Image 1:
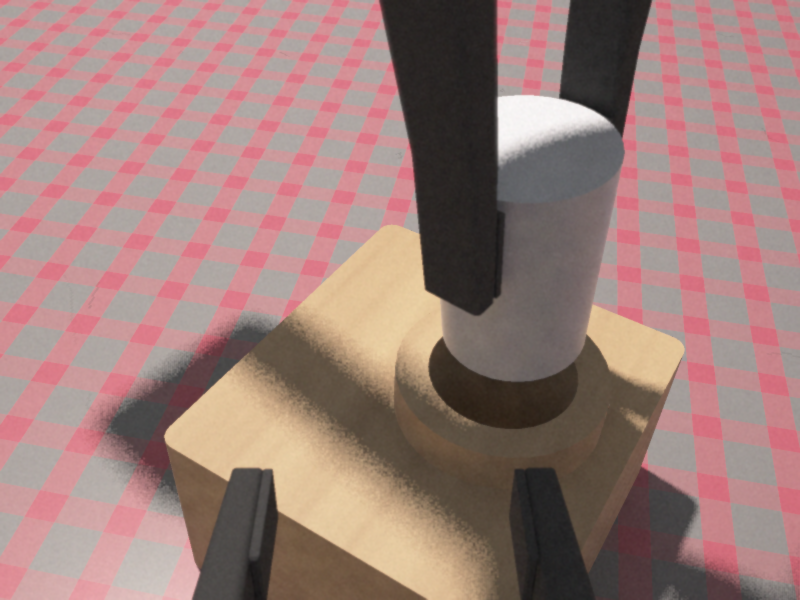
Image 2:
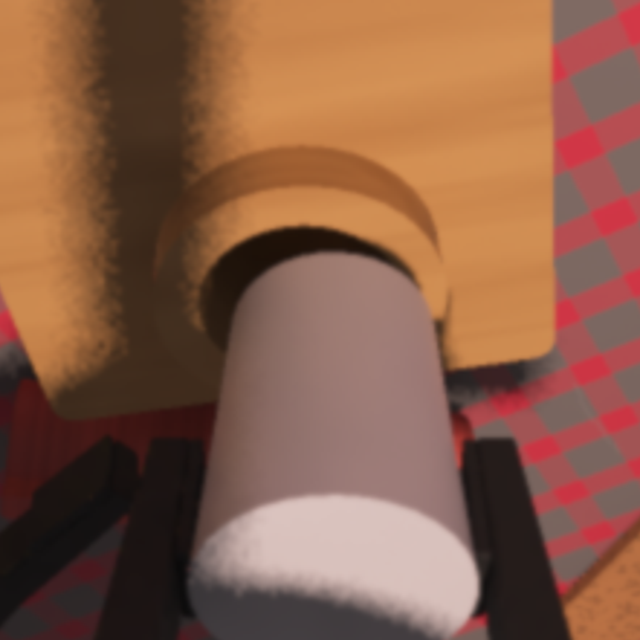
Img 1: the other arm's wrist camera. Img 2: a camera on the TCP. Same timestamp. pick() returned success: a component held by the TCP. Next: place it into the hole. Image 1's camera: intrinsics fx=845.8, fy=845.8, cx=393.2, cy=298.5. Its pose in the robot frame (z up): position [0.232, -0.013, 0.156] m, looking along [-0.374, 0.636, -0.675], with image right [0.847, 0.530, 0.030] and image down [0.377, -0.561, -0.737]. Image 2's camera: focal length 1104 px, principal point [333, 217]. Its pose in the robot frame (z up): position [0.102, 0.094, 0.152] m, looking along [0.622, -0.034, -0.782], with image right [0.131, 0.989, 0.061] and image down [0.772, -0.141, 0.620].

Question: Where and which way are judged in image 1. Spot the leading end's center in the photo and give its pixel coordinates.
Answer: [513, 327]
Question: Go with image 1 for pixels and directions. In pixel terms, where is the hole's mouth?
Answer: [503, 370]
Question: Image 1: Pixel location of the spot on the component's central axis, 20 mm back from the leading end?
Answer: [519, 237]
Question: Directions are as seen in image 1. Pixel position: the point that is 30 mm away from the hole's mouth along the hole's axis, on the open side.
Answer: [526, 234]
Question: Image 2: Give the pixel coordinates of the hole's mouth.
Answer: [300, 304]
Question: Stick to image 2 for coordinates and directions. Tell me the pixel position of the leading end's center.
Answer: [333, 333]
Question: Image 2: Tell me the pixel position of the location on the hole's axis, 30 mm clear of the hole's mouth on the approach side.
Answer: [311, 496]
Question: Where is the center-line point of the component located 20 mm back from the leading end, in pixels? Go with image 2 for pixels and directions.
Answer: [333, 456]
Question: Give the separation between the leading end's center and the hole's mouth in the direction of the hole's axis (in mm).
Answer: 7
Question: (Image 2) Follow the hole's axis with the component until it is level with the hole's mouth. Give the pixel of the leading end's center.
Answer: [329, 295]
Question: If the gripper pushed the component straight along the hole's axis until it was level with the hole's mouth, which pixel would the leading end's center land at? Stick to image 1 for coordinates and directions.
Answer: [508, 354]
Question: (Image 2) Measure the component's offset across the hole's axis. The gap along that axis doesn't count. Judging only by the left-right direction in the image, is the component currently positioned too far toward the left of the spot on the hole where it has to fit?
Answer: No
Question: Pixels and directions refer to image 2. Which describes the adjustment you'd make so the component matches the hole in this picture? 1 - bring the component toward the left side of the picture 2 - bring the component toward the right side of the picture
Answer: 1
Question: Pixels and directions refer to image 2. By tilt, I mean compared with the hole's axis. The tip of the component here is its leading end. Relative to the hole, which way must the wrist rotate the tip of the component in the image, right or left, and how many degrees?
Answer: Left, 3 degrees
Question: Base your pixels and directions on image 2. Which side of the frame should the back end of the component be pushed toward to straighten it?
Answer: Right
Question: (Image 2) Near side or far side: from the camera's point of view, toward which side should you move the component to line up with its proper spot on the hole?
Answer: Far side
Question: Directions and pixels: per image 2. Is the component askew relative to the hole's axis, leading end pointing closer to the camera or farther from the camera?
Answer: Farther
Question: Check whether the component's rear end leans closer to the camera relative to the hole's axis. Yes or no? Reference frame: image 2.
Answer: Yes
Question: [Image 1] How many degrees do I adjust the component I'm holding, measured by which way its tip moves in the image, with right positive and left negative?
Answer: -4°
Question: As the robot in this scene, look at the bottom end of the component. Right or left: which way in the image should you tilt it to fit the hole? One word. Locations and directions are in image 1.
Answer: left
